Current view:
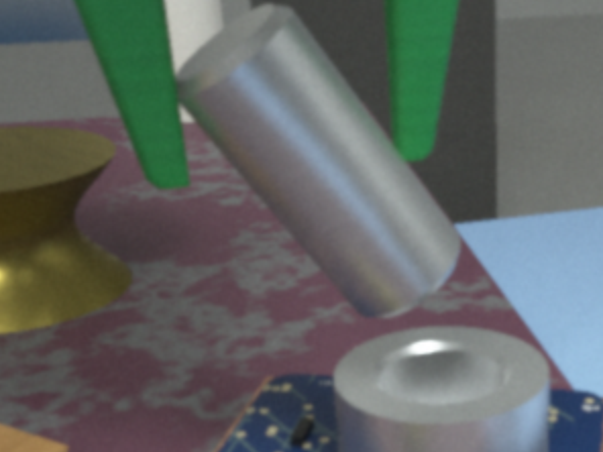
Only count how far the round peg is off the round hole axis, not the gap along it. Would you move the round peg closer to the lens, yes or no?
No
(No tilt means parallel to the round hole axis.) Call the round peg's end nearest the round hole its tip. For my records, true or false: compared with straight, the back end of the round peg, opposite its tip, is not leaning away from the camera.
True
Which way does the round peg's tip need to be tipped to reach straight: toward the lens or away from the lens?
Toward the lens, by 7°.
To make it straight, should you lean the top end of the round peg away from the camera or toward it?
away
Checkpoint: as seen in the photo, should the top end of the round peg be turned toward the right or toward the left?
right
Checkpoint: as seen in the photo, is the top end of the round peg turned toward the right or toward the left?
left
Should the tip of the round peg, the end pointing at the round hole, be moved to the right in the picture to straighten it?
No
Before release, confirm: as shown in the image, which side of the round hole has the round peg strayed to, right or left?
Left
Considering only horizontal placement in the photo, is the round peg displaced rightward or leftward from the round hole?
It's displaced leftward.
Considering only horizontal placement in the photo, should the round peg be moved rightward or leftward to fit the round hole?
It should be moved rightward.
